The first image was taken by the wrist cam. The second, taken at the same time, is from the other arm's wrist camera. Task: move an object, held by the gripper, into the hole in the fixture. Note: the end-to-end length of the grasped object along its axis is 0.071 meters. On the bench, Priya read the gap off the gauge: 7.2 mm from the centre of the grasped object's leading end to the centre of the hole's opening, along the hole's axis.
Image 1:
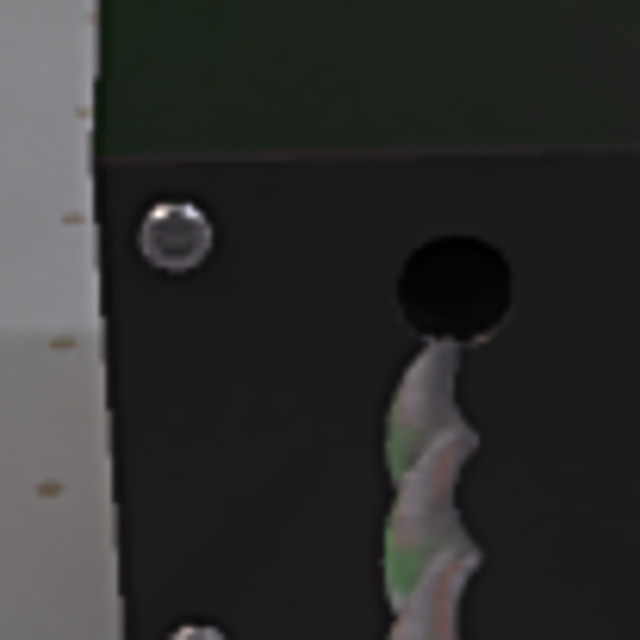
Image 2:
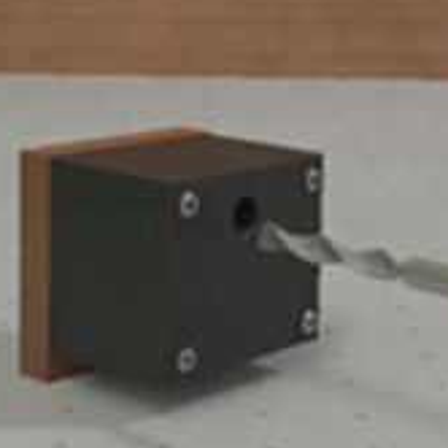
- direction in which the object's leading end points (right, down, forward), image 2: [-0.66, -0.13, 0.74]
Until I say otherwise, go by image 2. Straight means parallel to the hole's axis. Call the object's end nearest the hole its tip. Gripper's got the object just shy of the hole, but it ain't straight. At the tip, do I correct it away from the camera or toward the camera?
Toward
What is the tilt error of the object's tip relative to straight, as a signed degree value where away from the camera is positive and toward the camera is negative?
+4°
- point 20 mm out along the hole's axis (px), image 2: (318, 230)
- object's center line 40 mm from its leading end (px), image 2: (414, 272)
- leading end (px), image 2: (264, 235)
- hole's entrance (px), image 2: (245, 215)
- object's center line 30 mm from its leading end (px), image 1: (433, 599)
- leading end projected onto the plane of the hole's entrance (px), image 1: (426, 330)
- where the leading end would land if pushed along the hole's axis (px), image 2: (239, 229)
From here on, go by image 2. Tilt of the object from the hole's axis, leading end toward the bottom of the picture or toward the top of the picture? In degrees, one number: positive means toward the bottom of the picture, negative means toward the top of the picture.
-1
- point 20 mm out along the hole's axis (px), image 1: (478, 424)
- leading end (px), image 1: (433, 376)
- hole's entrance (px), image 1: (455, 291)
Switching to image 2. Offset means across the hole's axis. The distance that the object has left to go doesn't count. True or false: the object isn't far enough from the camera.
True
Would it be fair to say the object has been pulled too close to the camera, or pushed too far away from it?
pulled
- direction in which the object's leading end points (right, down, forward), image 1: [0.00, -0.57, 0.82]
